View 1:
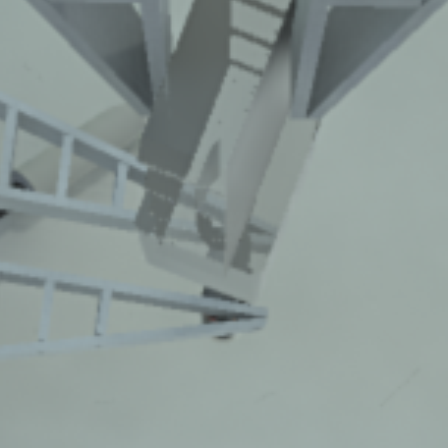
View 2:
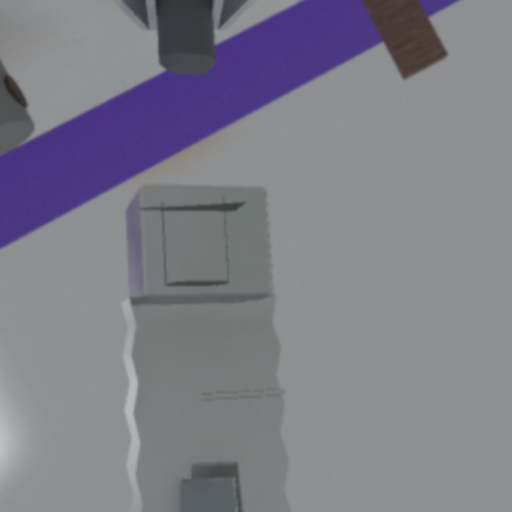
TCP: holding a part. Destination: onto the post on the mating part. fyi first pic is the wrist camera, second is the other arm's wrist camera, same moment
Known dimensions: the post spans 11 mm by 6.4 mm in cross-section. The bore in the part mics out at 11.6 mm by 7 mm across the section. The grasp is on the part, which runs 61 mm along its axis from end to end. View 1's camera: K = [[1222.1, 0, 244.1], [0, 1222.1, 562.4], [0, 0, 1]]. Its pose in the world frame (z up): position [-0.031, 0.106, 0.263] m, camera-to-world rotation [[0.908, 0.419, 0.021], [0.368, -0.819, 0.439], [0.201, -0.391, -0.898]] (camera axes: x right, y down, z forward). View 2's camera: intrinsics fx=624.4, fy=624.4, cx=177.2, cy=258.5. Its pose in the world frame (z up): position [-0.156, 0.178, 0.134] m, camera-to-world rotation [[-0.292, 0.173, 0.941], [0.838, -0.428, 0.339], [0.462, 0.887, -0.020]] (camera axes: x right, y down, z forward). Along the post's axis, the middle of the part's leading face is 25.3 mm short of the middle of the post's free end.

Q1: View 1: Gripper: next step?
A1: It's lined up and straight, so guide it straight on.

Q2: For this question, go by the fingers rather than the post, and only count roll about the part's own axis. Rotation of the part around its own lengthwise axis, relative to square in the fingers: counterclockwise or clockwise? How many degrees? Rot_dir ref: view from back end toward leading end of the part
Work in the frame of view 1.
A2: clockwise, 21°
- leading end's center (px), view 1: (226,211)
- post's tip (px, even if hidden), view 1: (227,252)
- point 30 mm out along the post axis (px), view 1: (227,201)
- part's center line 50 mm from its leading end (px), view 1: (228,77)
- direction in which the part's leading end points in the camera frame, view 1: [-0.02, -0.01, 1.00]
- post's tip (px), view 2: (187,70)
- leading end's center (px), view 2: (192,199)
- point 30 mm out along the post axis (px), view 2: (194,224)
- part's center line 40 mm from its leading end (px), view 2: (204,424)
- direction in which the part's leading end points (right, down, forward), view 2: [-0.05, -0.98, 0.17]
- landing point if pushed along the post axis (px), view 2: (186,69)
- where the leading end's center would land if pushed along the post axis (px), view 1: (226,253)
